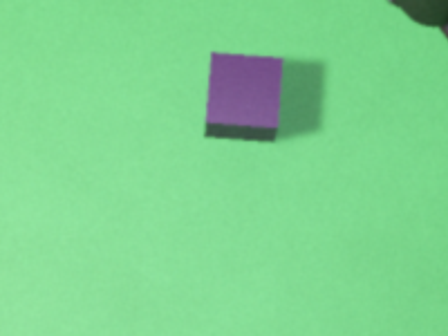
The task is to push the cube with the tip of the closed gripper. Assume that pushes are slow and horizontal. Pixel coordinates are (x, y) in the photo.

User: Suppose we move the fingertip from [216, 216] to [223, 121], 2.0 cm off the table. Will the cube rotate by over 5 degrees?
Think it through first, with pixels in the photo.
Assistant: In the photo, it goes mostly up.
The center of mass is at [242, 98].
The push's line passes left of the center of mass.
Pushing up, left of the center of mass, turns it clockwise.
Answer: Yes.
